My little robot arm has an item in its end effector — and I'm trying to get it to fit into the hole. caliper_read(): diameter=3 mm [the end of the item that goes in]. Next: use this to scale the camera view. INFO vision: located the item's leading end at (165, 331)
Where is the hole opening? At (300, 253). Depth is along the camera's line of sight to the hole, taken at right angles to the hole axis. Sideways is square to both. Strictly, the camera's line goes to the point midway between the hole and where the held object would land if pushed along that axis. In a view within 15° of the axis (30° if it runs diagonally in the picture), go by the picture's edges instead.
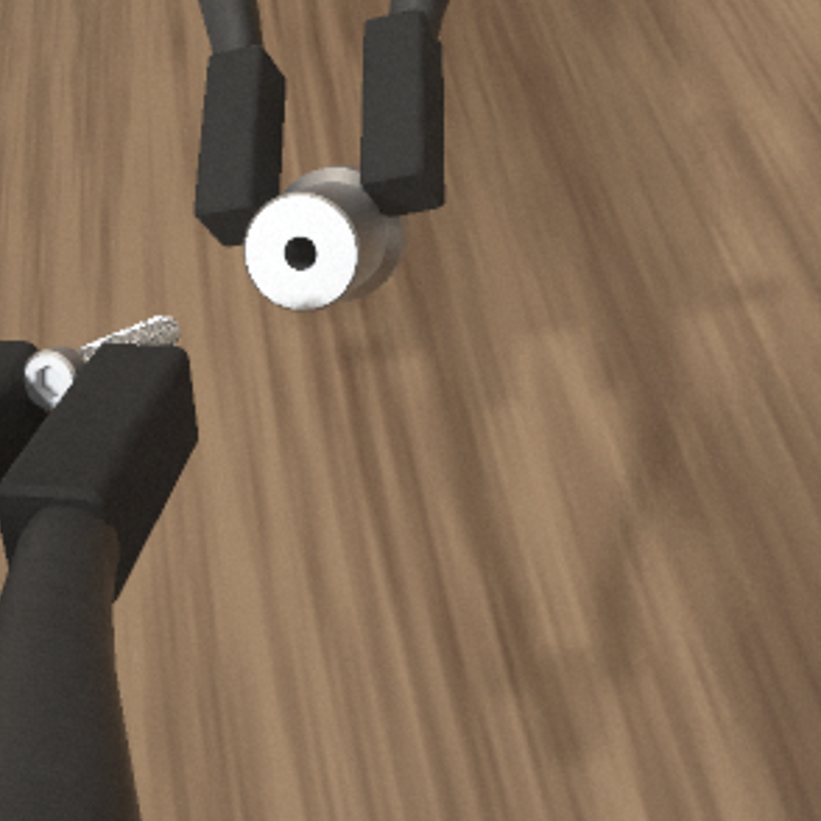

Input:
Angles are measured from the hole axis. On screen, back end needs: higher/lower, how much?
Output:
Lower, 2°

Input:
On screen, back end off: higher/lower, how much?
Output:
Higher, 2°

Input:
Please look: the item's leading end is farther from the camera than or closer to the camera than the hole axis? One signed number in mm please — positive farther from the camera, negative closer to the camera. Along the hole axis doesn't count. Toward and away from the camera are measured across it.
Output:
7.9

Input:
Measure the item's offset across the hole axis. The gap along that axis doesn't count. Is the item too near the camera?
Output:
No

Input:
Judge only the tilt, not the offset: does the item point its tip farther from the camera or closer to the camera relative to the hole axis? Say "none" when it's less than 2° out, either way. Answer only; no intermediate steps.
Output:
Closer

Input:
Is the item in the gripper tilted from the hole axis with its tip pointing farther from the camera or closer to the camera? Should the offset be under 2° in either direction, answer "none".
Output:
Closer

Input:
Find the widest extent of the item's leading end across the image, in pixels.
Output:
33 px

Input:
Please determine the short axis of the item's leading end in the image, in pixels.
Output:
29 px

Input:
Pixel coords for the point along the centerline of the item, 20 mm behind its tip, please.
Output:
(68, 373)

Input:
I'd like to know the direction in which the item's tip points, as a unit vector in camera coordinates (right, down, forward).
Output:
[0.08, -0.04, 1.00]

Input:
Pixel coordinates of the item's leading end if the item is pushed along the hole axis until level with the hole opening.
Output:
(238, 292)

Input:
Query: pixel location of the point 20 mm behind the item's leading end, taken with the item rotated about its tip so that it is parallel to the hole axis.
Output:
(83, 375)

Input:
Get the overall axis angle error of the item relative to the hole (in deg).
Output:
4°
